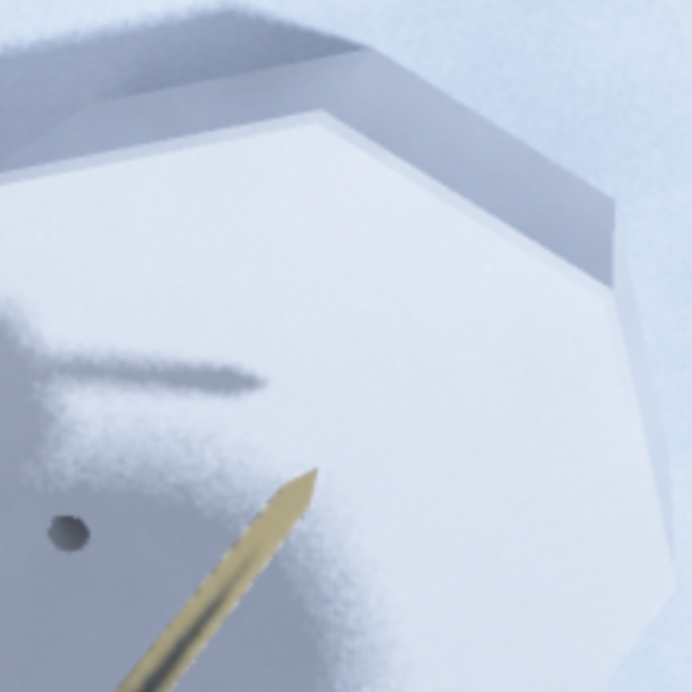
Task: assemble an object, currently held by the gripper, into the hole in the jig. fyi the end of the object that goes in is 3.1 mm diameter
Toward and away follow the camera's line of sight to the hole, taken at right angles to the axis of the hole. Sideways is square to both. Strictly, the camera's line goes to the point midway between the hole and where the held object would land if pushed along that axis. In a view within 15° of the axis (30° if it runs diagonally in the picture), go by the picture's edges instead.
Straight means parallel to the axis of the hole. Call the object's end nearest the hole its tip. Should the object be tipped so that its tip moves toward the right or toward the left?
Its tip should move toward the left.
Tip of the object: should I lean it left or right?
Left.
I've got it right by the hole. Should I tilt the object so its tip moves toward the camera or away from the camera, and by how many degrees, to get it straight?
Tip away from the camera, 10°
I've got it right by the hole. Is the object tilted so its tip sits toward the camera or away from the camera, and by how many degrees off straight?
Tip toward the camera, 10°
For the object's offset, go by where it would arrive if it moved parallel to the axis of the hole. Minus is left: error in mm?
16.0 mm
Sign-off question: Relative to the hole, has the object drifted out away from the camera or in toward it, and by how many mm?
In toward the camera, 25.0 mm
